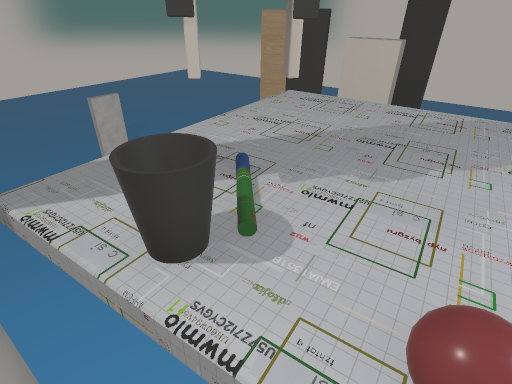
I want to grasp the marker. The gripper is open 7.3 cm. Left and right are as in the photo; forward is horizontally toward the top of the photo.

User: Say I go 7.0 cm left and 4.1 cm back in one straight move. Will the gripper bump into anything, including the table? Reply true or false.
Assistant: false
